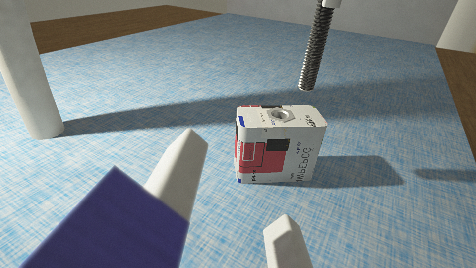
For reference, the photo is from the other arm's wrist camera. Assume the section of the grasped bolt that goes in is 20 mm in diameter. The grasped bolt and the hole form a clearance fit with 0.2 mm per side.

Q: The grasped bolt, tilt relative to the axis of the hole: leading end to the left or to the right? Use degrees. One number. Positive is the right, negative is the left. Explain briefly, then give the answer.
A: Leading end at (305, 88)
50 mm back along its center line: (315, 48)
If it were straight, that would be at (314, 47)
The difference has a component of 0.8 px to the right
At about 0.9 px/mm, that's 0.8 / 0.9 = 0.9 mm
Its upper end leans asin(0.9 / 50) = 1° that way, so its leading end points to the left
Final answer: -1
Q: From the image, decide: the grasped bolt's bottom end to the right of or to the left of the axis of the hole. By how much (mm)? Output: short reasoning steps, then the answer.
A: Leading end at (305, 88), hole at (279, 114)
Gap along the axis ≈ 40.4 mm
Pushed straight in, it lands at (299, 116)
Its miss has a component of 19.9 px to the right
Scale that way ≈ 0.75 px/mm
Offset = 19.9 / 0.75 = 26.5 mm
Final answer: 26.5 mm right
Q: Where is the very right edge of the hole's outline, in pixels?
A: (287, 115)
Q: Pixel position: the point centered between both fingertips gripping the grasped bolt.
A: (326, 2)
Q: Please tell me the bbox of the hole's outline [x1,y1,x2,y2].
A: [272, 110, 287, 117]
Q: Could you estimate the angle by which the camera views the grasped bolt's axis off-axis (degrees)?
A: 65
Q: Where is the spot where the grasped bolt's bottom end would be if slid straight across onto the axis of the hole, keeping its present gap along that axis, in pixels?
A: (284, 86)
